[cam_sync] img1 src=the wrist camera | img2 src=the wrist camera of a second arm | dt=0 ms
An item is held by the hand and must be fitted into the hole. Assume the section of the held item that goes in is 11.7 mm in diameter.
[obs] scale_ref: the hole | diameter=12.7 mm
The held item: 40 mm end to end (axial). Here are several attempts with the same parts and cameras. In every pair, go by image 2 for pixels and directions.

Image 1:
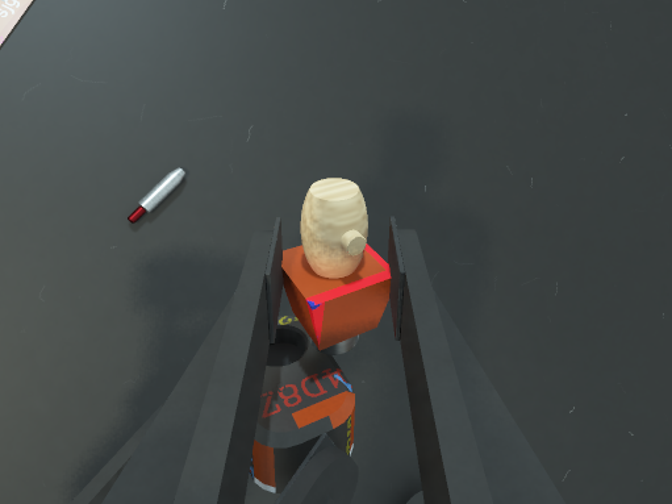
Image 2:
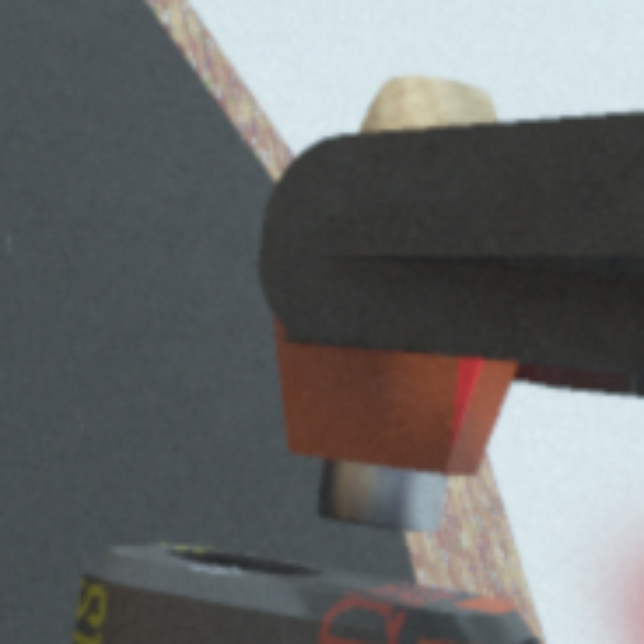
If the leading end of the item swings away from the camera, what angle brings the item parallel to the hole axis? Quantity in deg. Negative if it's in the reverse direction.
-1
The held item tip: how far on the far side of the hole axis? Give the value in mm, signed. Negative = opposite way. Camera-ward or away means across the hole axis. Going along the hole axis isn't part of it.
+7
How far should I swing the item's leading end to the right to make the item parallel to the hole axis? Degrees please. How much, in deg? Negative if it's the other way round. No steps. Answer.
-1
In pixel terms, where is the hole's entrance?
[245, 562]
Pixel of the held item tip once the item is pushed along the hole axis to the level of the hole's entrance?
[370, 573]

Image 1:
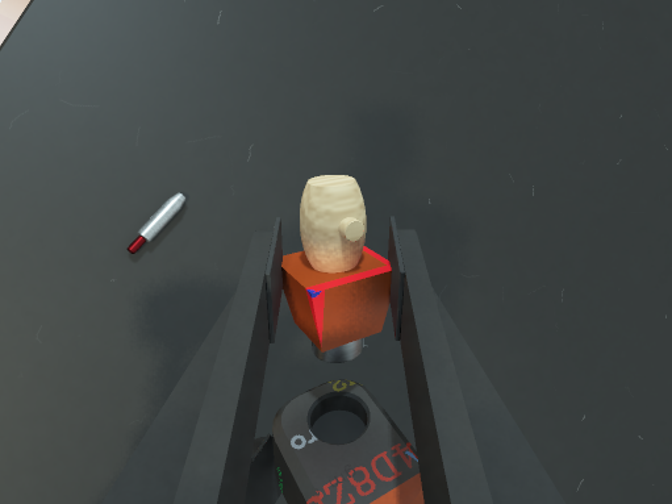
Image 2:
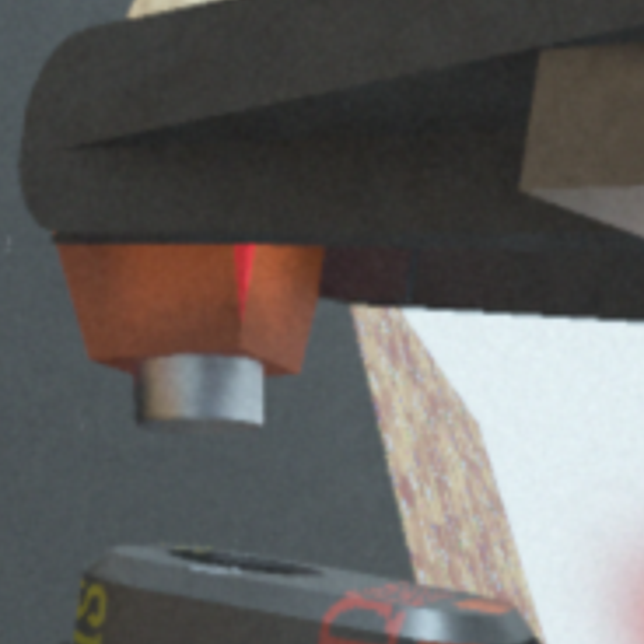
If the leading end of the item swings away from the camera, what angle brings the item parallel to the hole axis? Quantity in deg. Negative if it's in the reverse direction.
+8
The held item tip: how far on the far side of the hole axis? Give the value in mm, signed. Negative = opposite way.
+7
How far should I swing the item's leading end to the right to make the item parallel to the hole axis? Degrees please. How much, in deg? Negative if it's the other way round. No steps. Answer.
-9
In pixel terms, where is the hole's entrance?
[245, 562]
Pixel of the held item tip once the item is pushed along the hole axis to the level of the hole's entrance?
[182, 547]

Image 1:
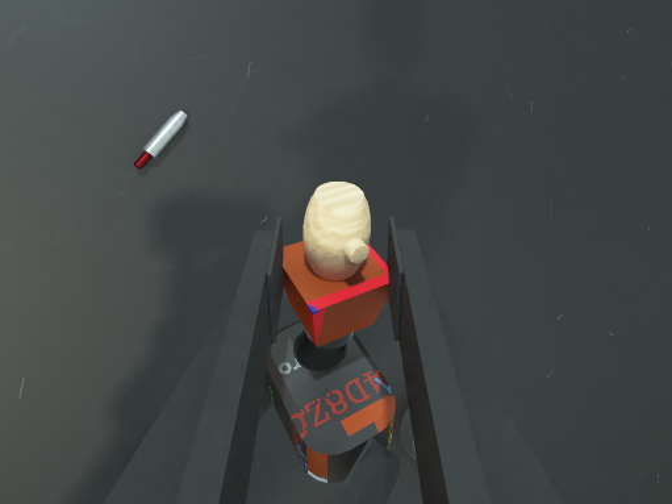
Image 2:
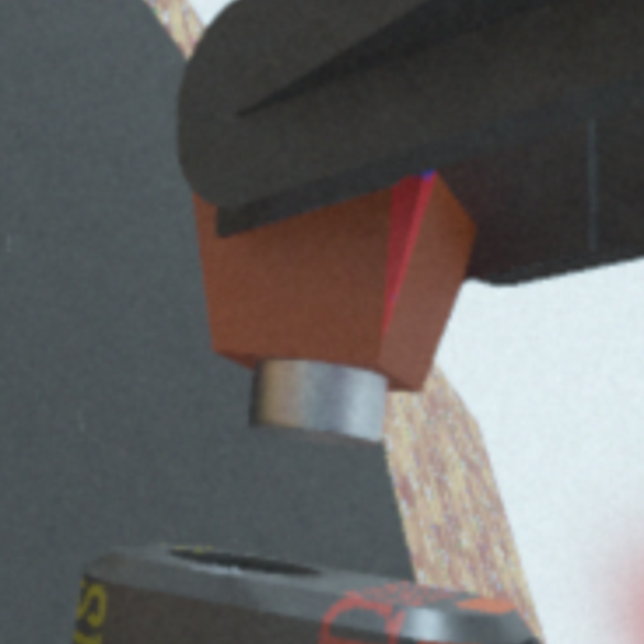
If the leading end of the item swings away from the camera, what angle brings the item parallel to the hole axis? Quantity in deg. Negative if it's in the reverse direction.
+6
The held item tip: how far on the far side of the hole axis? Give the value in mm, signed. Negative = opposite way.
-1
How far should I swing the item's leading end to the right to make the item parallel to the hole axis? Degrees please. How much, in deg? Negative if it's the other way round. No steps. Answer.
-1
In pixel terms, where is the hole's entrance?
[245, 562]
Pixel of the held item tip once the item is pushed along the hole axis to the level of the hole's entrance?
[294, 570]

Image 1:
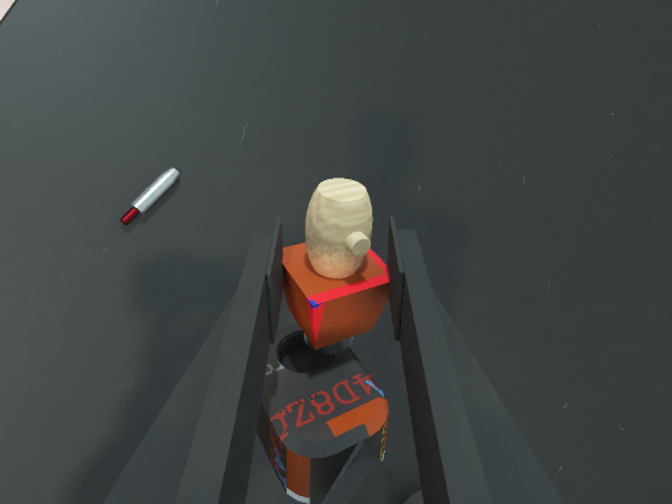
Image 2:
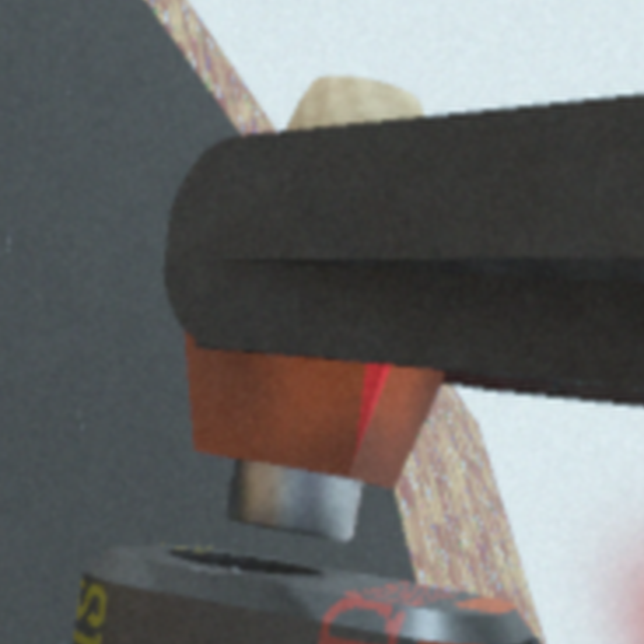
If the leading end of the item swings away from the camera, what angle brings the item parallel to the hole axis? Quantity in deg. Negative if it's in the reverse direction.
+2
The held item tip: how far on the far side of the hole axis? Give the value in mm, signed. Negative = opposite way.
+4
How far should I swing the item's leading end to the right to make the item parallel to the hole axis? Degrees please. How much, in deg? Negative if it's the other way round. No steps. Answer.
+2
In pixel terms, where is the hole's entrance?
[245, 562]
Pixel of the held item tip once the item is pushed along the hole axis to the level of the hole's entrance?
[282, 563]

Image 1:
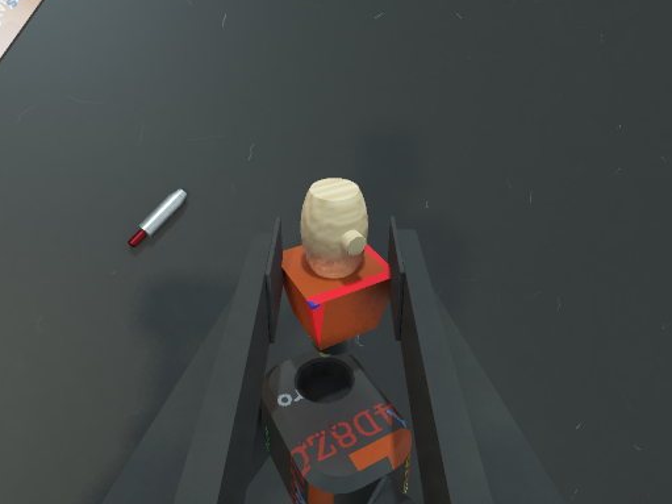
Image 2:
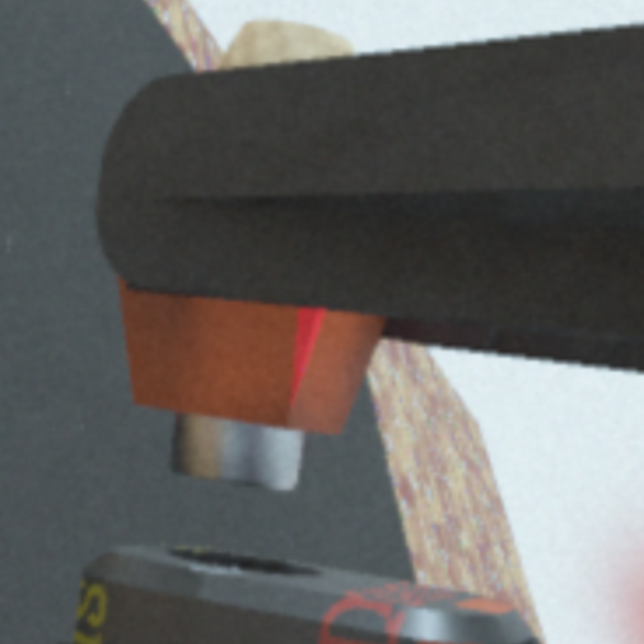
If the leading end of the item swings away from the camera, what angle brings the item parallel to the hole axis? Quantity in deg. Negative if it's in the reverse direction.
-2
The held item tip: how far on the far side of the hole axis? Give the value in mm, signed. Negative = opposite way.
+6
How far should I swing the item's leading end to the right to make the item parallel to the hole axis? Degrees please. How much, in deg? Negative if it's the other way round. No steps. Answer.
+1
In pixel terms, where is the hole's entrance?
[245, 562]
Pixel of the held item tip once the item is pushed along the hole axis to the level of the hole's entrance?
[221, 553]

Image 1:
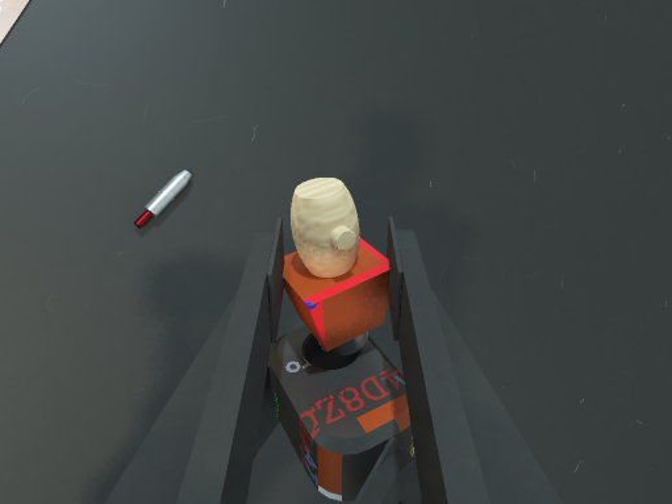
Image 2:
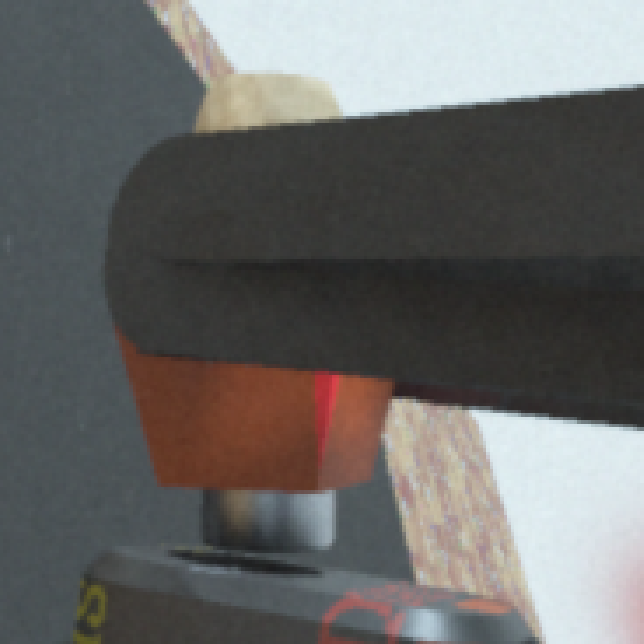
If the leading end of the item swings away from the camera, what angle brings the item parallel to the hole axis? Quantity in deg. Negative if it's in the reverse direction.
-3
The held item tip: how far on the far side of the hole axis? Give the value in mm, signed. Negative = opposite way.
+2
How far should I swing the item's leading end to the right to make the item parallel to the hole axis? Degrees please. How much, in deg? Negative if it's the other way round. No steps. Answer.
-8
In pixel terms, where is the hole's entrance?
[245, 562]
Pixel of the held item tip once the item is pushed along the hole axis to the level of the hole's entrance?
[265, 563]
